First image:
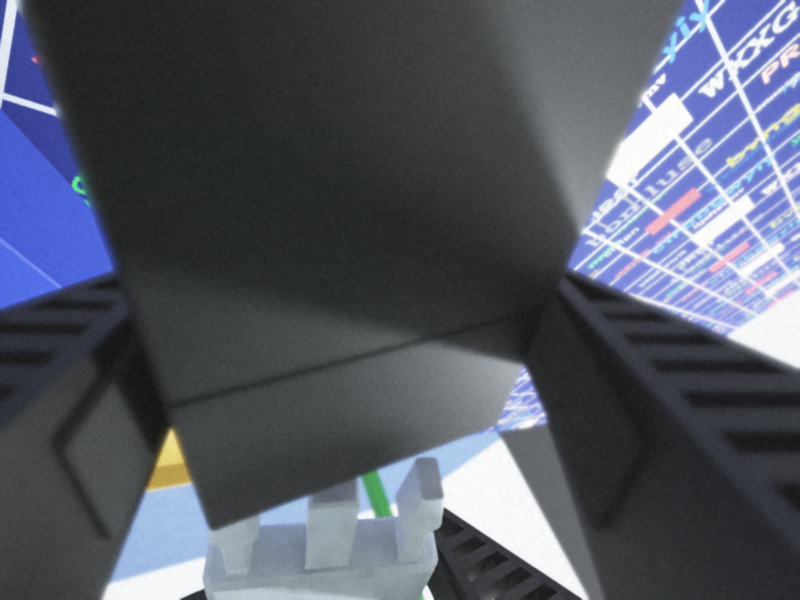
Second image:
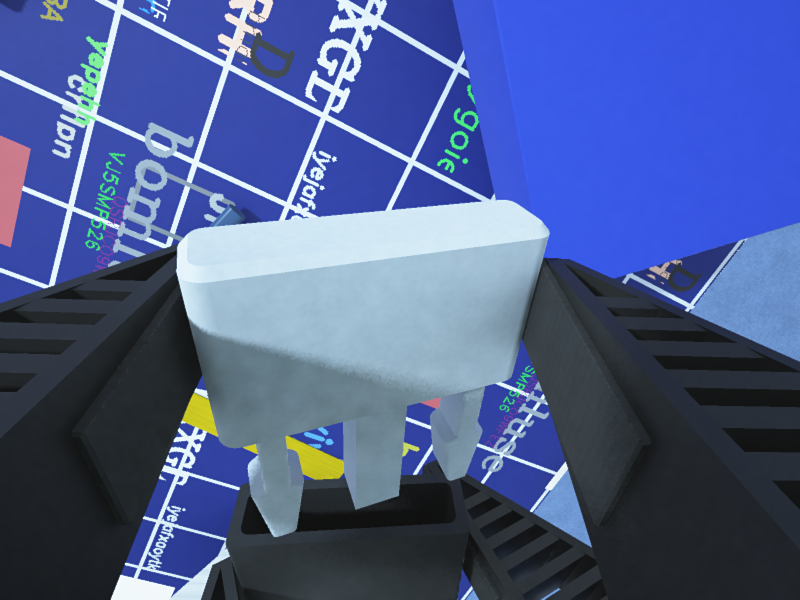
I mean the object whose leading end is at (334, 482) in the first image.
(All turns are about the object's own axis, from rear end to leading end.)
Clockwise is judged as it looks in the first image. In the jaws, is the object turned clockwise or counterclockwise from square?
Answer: Clockwise

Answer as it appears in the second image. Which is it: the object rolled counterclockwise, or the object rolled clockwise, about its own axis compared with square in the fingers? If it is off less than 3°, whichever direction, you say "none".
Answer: Counterclockwise

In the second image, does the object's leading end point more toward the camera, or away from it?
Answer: Away

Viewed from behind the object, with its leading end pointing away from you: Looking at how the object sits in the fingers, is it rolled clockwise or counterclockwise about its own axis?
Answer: Counterclockwise
